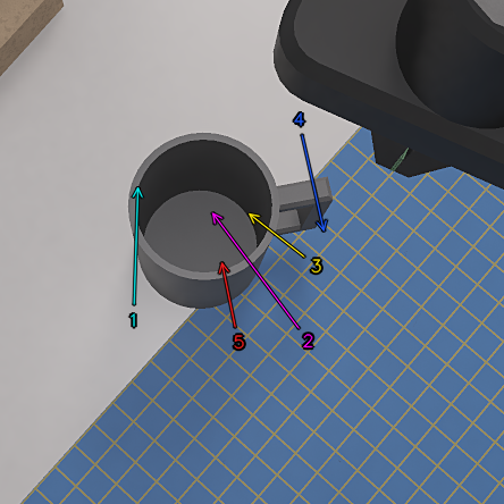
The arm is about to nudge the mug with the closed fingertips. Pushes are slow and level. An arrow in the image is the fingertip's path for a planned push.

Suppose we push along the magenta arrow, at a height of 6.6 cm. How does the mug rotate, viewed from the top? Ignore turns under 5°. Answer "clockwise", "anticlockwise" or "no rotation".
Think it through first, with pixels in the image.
The push goes from (298, 328) to (213, 213).
In the image, it goes mostly up.
The center of mass is at (213, 228). Projected to the push's height, it's at (215, 217).
The push's line passes through the center of mass.
Pushing up, through the center of mass, slides it with almost no turn.
Answer: no rotation
